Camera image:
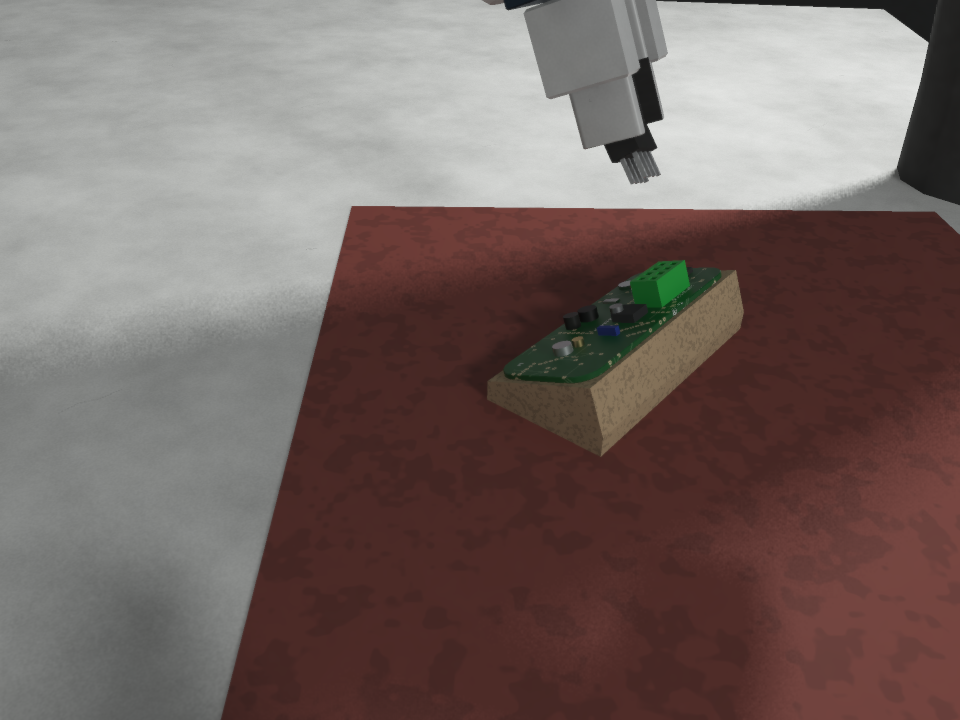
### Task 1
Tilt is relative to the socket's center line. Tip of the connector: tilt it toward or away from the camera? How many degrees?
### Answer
Away, 17°
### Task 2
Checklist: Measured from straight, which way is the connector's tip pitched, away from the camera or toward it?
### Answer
The tip is pitched 17° toward the camera.
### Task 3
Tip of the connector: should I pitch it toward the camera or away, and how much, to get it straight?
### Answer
Away, 17°
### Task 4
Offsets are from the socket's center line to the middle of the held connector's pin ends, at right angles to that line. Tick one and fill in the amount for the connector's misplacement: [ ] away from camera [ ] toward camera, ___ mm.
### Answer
Toward camera, 2.4 mm
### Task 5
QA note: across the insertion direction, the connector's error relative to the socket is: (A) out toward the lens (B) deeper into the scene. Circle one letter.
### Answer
A
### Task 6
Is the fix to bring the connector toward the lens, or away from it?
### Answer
Away from the lens, 2.4 mm.
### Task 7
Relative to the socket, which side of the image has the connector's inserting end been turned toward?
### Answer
Right
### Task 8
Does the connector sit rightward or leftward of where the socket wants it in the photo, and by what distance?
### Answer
Rightward, 3.0 mm
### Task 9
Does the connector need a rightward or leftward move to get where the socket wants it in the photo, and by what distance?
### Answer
Leftward, 3.0 mm
